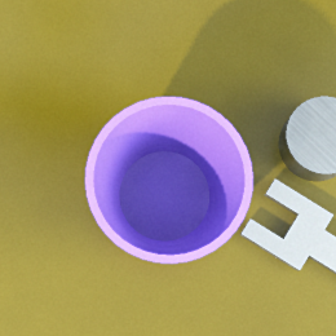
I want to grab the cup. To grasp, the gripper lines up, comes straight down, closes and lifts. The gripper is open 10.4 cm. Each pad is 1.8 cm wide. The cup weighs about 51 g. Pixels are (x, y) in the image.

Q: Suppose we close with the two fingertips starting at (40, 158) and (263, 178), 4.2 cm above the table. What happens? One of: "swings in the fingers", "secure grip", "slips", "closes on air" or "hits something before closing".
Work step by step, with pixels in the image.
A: Way in: clear.
The fingers overlap it by 3.3 cm from their tips.
Width at the pads: 6.9 cm
Once gripped, the pads press on it head-on.
Weight: about 51 g
Center of mass: (166, 189), 0.9 cm horizontally from the middle of where it's gripped
The pads can hold that.
Answer: secure grip
